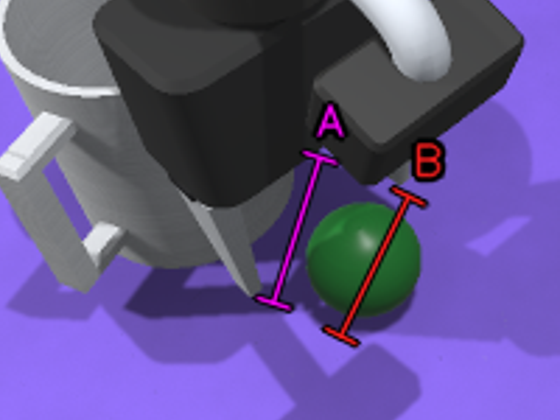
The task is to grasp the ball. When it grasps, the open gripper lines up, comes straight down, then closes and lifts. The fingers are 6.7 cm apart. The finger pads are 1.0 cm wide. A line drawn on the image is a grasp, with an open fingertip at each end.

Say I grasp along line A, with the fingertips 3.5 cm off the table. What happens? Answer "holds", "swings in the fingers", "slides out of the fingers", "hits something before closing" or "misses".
misses
